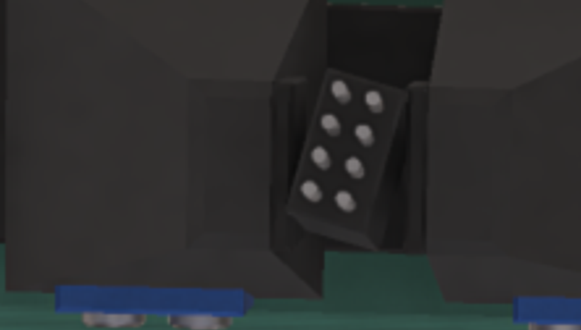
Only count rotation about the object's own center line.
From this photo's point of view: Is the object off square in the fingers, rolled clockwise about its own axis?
Yes
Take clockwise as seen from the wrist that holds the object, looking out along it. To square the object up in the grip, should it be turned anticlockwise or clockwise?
Clockwise
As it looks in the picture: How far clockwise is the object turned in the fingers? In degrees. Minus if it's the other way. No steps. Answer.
15
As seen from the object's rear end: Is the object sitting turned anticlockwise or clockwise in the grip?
Anticlockwise
